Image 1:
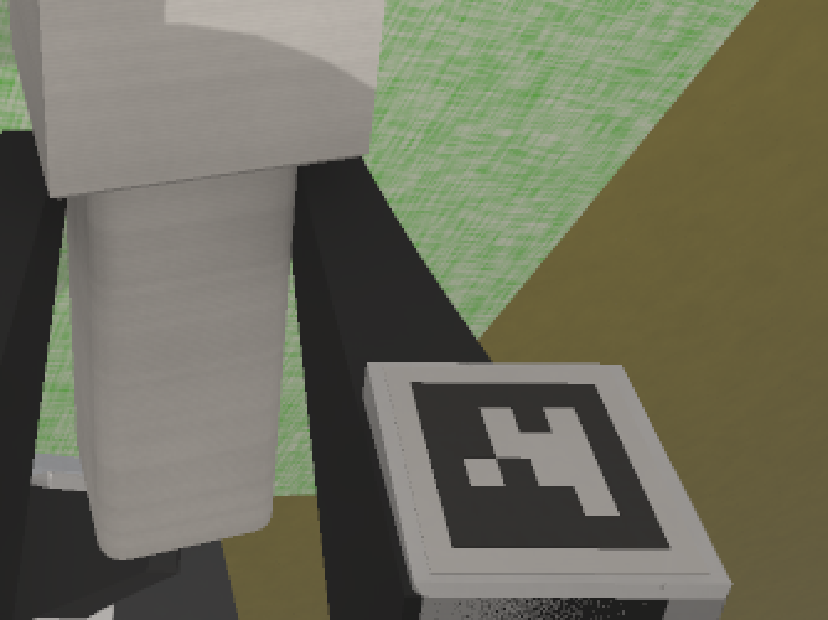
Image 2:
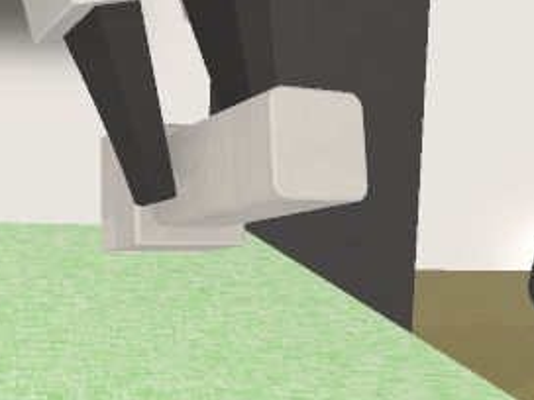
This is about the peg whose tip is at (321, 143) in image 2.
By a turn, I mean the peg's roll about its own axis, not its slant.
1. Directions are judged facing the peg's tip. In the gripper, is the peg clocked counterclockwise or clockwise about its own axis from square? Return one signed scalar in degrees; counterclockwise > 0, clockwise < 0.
-15
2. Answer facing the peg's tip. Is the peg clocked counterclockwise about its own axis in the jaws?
No
